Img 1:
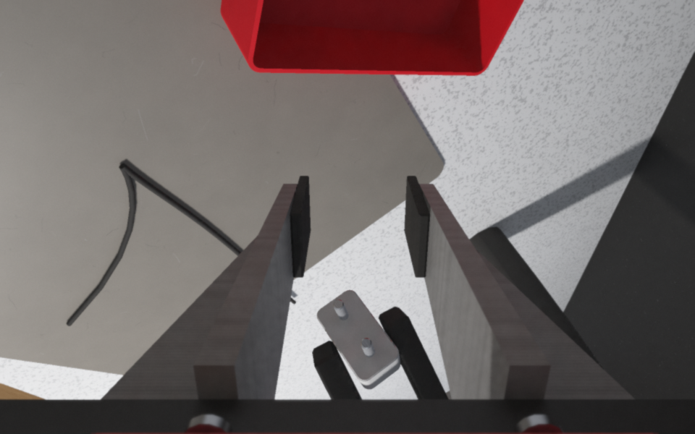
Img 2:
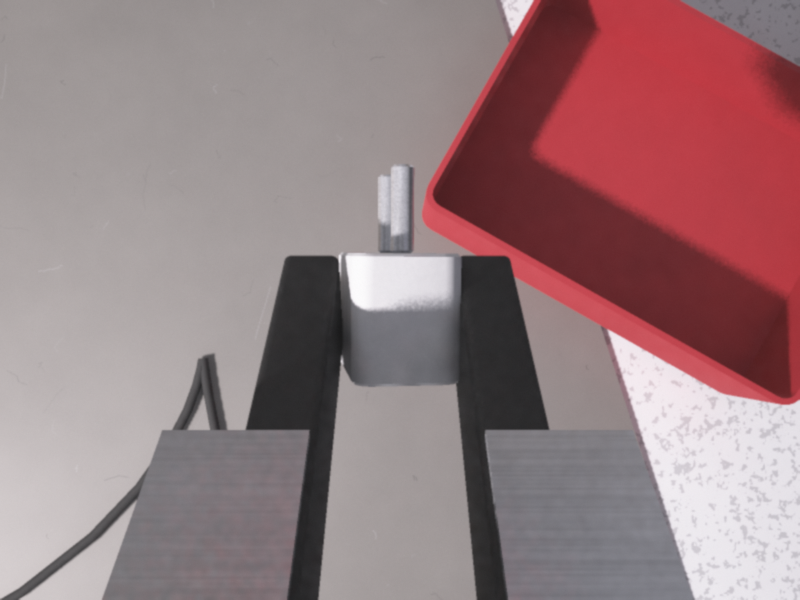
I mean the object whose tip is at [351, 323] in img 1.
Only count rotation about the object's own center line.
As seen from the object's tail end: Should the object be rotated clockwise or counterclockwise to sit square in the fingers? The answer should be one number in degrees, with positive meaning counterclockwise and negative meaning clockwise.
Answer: 9
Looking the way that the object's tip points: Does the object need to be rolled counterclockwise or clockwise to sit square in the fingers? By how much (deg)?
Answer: 9° counterclockwise
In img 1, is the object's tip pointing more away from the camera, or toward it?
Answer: toward
